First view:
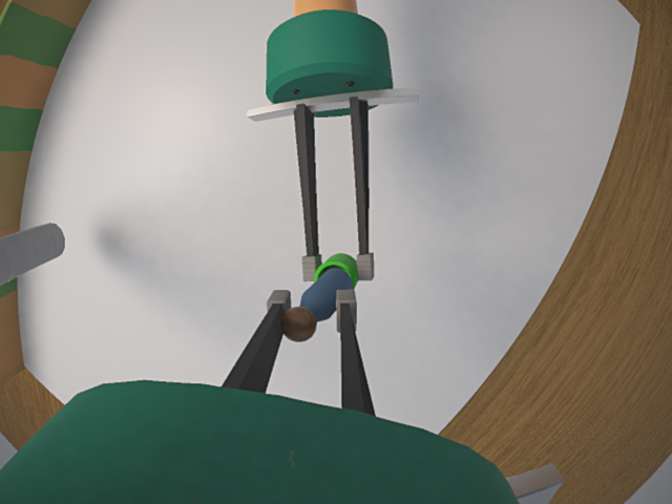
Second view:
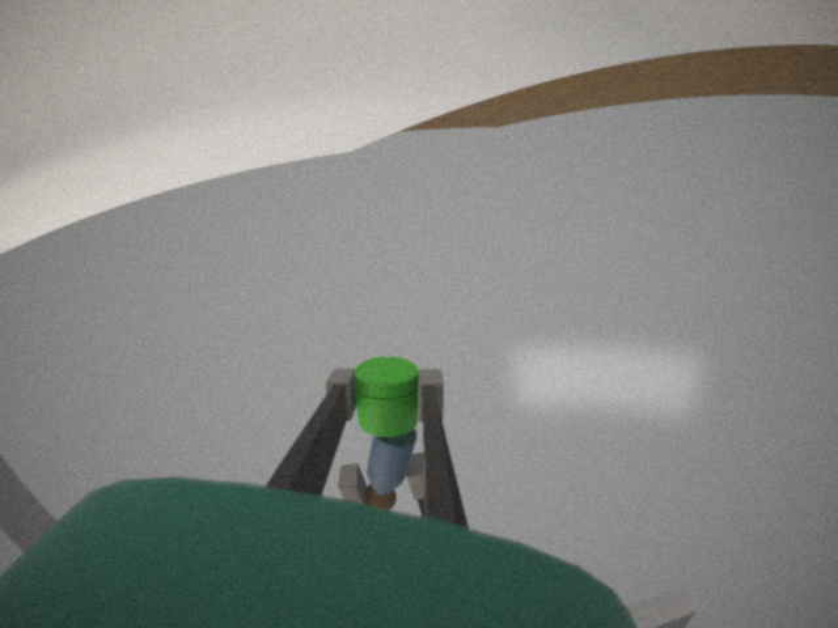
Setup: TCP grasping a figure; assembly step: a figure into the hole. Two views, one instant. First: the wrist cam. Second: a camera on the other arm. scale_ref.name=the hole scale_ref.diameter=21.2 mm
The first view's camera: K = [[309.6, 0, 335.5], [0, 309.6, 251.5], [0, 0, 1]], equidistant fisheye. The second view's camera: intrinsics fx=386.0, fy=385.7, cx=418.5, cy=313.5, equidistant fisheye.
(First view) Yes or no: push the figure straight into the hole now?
No. Tilt the figure's tail end 11° to the right and 8° toward the top of the picture, pivoting on its leading end. Move the figure 3 mm to the left and 1 mm toward the bottom of the picture. Then guide it straight in.
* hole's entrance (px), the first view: (334, 281)
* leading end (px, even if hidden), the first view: (338, 282)
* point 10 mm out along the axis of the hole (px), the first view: (330, 287)
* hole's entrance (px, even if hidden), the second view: (387, 419)
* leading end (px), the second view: (396, 431)
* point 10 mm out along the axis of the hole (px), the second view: (388, 438)
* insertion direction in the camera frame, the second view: [0.01, -0.95, -0.30]
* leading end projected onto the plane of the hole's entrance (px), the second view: (395, 421)
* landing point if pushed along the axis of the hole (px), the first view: (339, 279)
